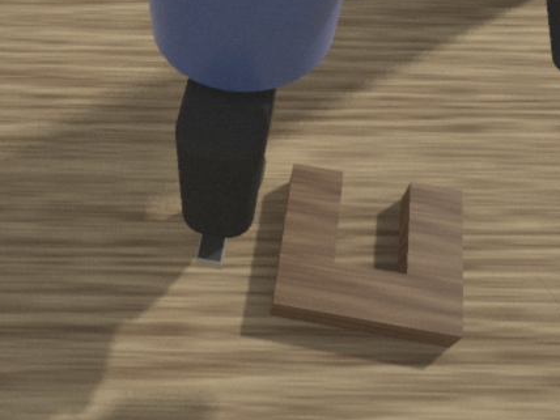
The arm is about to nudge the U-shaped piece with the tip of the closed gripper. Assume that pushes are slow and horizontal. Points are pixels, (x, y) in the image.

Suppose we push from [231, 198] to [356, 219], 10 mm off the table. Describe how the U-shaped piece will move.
It slides, and turns clockwise by about 20° (seen from above).
